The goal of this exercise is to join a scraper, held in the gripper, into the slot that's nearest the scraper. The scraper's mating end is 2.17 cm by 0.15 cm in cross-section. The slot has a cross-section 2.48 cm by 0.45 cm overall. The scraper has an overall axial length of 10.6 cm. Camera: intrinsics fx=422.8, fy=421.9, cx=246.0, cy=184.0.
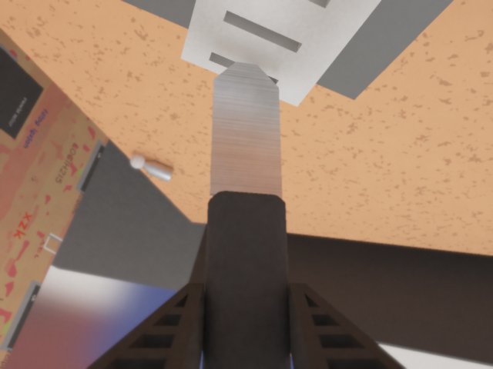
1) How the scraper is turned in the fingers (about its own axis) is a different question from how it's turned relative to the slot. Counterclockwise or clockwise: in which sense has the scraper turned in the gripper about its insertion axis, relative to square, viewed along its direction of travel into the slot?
Clockwise

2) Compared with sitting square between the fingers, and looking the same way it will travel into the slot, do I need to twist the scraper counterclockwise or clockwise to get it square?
counterclockwise

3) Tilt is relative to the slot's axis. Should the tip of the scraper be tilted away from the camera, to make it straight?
Yes

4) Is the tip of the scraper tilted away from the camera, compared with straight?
No

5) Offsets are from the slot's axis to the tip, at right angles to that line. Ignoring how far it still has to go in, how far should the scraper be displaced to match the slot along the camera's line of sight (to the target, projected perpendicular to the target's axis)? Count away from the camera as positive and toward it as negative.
+5.5 mm

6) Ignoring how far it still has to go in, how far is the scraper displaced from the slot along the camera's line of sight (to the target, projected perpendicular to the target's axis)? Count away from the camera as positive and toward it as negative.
-5.5 mm

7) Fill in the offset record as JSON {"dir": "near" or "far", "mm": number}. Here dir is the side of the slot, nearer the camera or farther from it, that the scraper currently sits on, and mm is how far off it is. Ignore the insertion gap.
{"dir": "near", "mm": 5.5}

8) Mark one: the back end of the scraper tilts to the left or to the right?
right

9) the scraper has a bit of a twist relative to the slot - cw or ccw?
ccw

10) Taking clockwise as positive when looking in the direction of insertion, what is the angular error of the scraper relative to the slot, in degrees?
-4°
